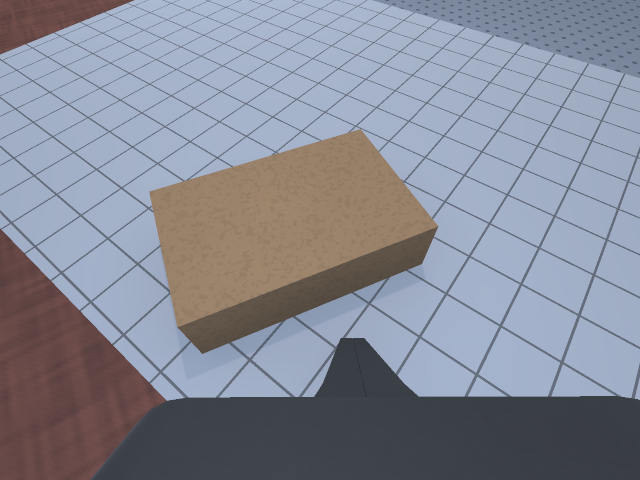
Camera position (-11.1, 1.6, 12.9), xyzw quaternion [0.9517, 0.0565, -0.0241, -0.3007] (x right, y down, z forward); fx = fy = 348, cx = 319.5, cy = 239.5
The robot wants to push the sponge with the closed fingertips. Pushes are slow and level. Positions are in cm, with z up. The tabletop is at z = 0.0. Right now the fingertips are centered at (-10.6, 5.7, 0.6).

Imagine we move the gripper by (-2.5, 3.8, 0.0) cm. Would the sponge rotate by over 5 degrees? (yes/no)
no

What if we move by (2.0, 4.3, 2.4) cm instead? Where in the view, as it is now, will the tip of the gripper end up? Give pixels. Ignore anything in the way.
(420, 216)
